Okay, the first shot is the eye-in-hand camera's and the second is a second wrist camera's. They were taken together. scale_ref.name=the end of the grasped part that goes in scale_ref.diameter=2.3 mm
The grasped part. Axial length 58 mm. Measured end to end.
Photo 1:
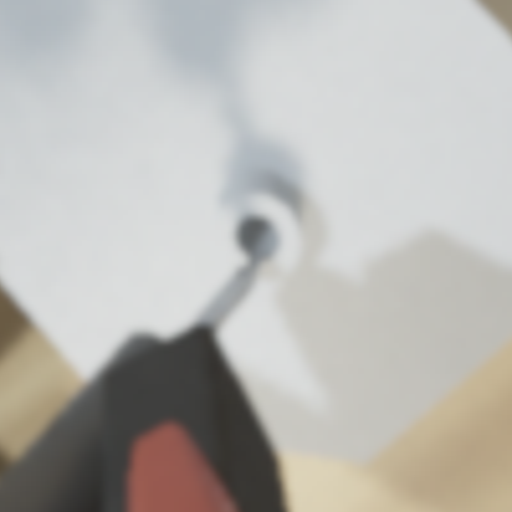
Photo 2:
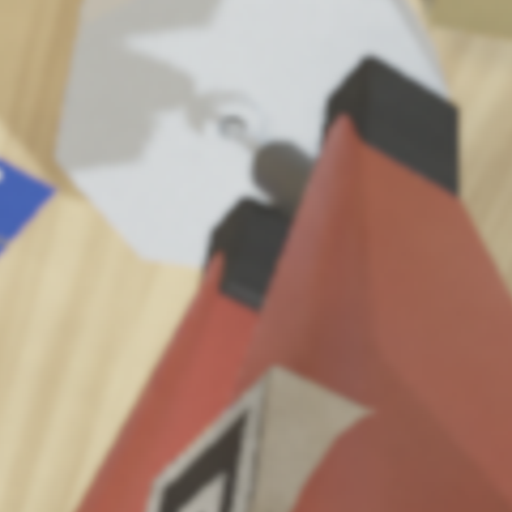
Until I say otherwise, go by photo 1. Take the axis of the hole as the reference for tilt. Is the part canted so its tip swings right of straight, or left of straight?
Right

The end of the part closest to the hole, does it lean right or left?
It leans right.

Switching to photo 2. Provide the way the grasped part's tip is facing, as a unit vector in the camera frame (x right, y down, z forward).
[-0.49, -0.39, 0.78]

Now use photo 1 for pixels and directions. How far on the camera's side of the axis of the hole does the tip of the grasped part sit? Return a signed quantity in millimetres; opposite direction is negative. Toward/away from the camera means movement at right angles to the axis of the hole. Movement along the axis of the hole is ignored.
-1.7

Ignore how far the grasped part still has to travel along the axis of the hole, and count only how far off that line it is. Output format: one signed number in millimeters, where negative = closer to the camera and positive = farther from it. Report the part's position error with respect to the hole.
1.7

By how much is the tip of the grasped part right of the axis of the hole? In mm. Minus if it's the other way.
0.5

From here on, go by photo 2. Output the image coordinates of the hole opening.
x=232, y=128

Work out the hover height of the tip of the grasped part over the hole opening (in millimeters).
0.2

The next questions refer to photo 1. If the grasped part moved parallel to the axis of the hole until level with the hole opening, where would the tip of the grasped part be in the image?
x=261, y=257

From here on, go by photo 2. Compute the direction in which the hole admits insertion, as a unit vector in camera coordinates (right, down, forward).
[-0.12, -0.61, 0.78]

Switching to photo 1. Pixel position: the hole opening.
x=257, y=238

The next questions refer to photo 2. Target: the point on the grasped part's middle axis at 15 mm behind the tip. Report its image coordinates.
x=266, y=157

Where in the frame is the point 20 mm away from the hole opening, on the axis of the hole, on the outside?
x=236, y=211

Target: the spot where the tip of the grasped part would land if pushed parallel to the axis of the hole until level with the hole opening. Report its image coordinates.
x=223, y=120

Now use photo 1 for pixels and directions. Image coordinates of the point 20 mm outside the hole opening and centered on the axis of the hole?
x=243, y=403

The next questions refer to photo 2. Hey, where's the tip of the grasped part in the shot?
x=223, y=121

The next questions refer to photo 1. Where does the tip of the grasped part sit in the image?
x=261, y=258
